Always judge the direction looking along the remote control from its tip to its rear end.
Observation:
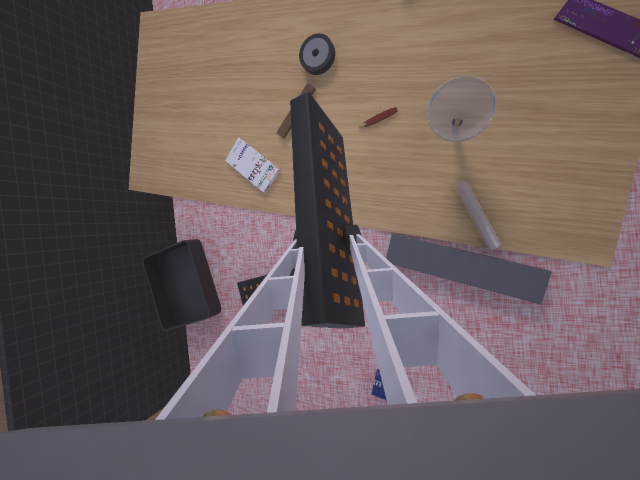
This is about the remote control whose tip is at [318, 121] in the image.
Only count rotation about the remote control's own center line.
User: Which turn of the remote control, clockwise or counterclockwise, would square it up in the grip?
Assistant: Counterclockwise
